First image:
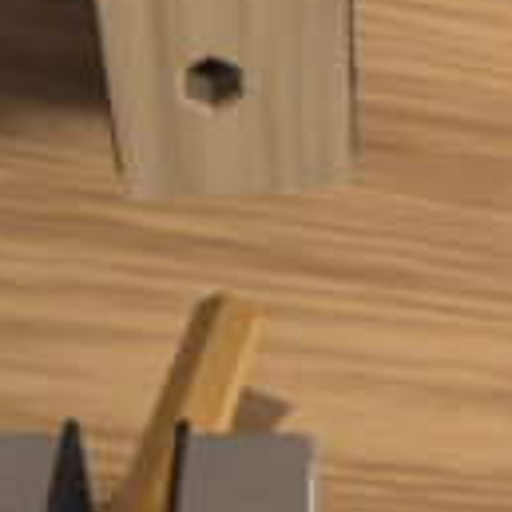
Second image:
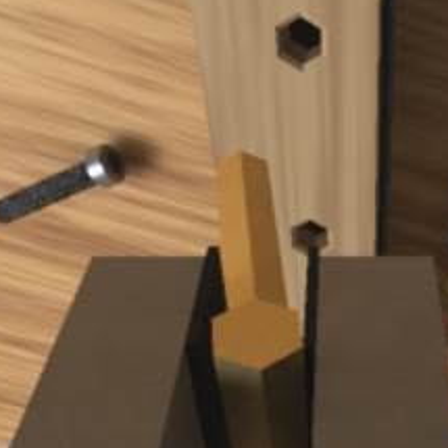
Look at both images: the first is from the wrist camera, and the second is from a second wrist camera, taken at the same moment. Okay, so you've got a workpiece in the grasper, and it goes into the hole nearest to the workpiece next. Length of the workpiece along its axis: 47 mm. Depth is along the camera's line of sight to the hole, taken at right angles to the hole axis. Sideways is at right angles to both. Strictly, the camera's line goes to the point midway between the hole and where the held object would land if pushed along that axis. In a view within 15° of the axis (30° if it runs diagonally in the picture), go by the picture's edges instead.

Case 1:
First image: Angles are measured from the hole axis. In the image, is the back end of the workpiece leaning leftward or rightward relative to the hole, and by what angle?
Leftward, 15°
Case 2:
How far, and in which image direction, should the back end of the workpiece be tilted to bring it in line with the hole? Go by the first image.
15° to the right
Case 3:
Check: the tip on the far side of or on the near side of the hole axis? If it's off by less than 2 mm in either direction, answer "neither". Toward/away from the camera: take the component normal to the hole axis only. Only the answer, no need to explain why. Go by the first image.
neither
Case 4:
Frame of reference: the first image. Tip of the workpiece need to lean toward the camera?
Yes
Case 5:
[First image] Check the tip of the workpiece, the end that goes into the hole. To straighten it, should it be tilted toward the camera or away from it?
Toward the camera
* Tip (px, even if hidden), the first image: [229, 316]
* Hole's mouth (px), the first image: [210, 85]
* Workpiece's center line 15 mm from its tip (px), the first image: [194, 410]
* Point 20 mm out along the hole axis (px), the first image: [215, 177]
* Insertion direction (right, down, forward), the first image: [-0.12, -0.62, 0.77]
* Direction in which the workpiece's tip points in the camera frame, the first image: [0.14, -0.54, 0.83]
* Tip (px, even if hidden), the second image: [242, 174]
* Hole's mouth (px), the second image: [301, 42]
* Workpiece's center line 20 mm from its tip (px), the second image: [253, 280]
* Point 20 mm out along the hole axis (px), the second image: [280, 90]
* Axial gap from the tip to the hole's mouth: 45 mm
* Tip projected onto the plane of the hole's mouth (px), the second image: [298, 45]
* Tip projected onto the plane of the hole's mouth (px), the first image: [214, 82]
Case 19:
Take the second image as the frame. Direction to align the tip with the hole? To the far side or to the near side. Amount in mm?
Near side, 1 mm
